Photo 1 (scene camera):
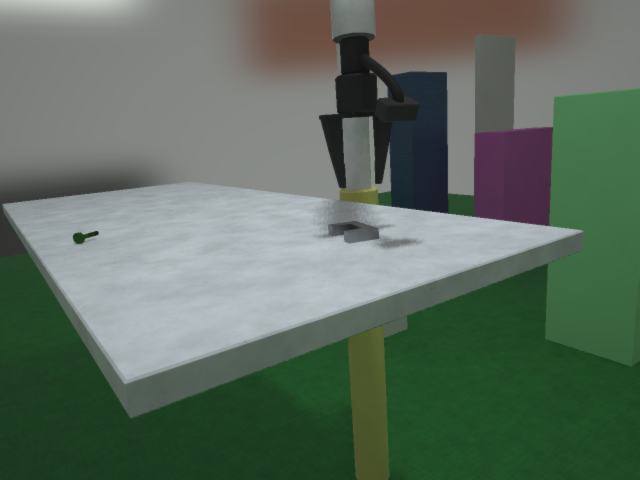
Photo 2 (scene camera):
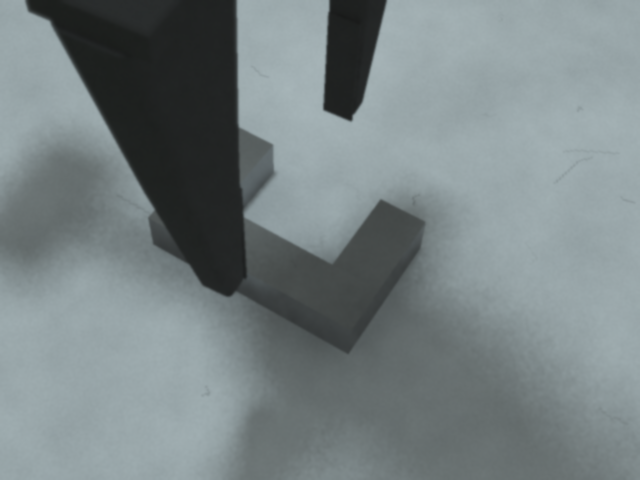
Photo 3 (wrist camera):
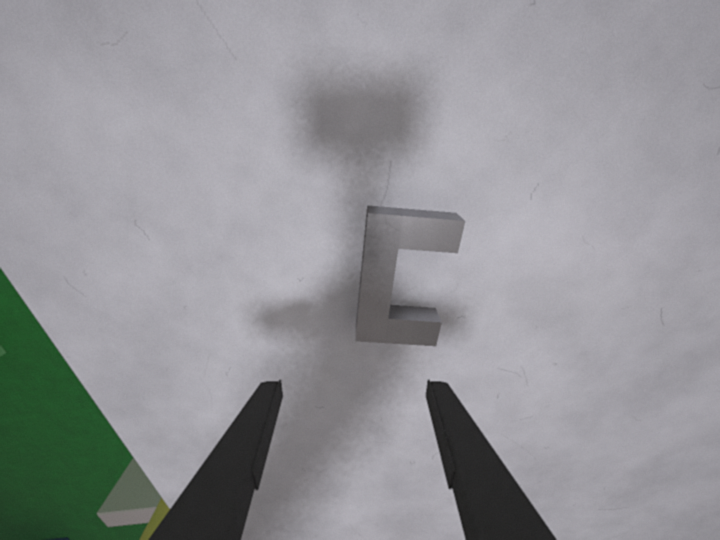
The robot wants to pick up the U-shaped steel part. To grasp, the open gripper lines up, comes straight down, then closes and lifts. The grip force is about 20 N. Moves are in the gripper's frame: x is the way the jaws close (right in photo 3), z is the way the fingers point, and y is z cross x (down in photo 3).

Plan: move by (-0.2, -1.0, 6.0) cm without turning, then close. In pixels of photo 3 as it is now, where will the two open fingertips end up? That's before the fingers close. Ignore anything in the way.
(299, 289) and (402, 290)

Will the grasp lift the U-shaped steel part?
Yes.

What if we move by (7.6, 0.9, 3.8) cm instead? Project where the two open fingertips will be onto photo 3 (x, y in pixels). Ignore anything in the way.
(448, 344) and (556, 345)

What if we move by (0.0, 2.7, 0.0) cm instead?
(288, 435) and (419, 435)

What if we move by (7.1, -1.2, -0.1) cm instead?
(470, 366) and (618, 366)

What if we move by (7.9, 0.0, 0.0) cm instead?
(483, 387) and (624, 387)
